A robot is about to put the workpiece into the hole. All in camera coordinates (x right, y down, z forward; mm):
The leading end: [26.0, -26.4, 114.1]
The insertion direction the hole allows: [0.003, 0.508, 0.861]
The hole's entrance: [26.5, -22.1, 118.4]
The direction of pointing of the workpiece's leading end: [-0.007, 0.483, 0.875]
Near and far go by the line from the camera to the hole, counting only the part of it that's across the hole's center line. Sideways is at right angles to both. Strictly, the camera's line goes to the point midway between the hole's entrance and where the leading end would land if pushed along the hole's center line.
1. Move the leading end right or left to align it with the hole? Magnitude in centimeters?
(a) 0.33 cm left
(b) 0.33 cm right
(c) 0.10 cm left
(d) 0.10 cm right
d
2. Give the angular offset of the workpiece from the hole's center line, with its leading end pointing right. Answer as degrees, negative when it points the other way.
-1.1
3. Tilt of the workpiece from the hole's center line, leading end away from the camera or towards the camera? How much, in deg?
1.4° away
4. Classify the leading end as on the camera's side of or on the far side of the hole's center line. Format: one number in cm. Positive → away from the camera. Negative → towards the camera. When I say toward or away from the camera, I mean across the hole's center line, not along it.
0.13
